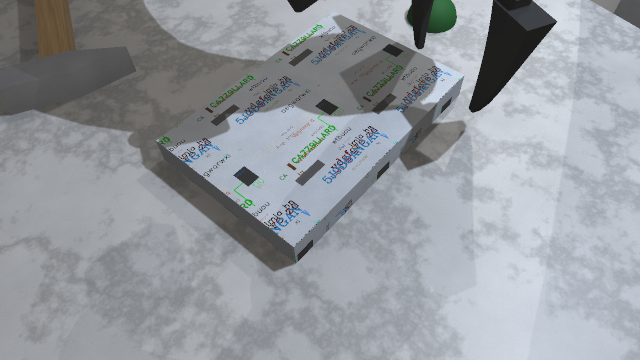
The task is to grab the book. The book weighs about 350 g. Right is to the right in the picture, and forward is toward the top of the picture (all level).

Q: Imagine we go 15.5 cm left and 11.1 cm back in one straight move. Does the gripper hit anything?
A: Yes.
